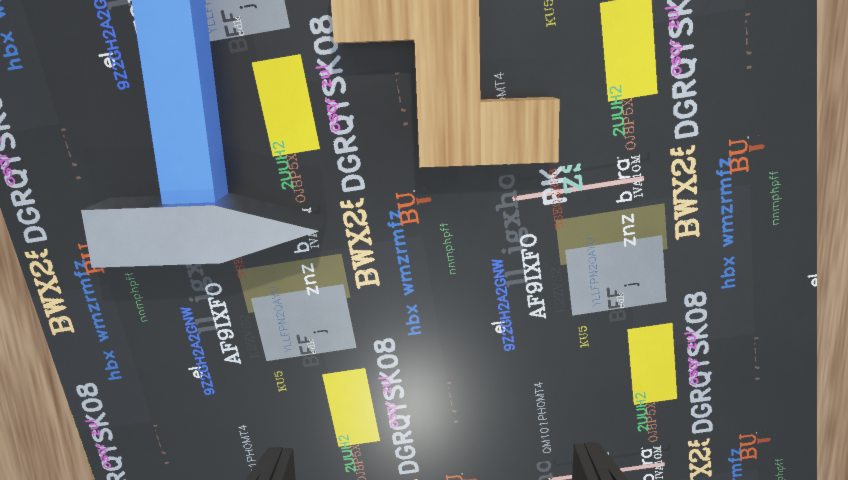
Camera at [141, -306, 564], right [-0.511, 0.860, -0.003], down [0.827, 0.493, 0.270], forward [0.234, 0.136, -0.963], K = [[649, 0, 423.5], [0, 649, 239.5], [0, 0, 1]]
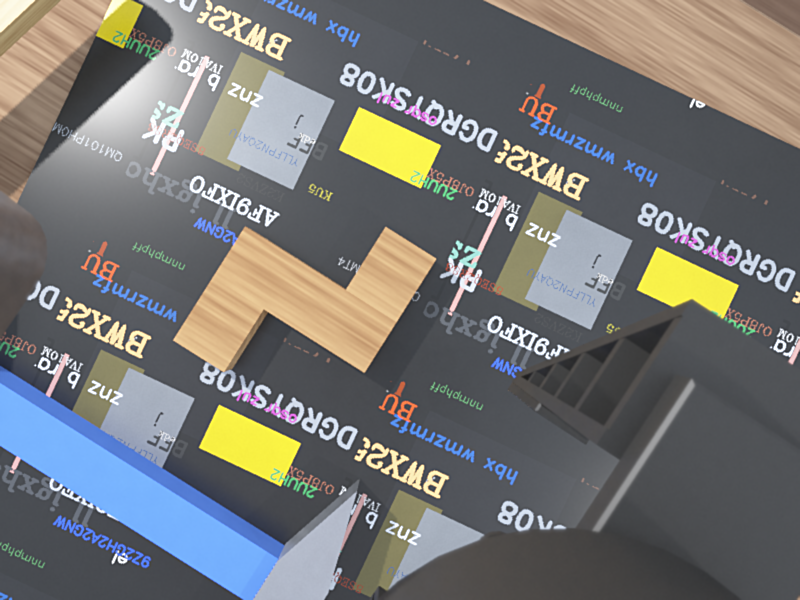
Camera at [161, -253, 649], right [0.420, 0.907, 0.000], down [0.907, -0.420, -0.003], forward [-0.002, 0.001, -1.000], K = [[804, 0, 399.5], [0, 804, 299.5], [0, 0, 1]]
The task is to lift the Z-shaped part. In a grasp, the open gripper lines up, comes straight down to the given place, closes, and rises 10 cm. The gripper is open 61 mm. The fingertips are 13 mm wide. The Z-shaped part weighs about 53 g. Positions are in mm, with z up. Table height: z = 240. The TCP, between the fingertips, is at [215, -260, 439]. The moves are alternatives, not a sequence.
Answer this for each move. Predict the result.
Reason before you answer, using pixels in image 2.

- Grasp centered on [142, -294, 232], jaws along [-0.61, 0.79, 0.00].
Open fingertips: [286, 353] and [340, 248]
Their height above the table: -8 mm
Way in: a finger hits the table at [350, 252].
Answer: A finger hits the table on the way in.

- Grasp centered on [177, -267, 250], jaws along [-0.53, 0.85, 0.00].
Open fingertips: [354, 393] and [421, 290]
Their height above the table: 10 mm
Way in: a finger hits the Z-shaped part at [414, 280].
Answer: A finger hits the Z-shaped part on the way in.

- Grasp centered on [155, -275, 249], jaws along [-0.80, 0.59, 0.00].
Open fingertips: [342, 368] and [367, 248]
Their height above the table: 9 mm
Way in: a finger hits the Z-shaped part at [379, 246].
Answer: A finger hits the Z-shaped part on the way in.
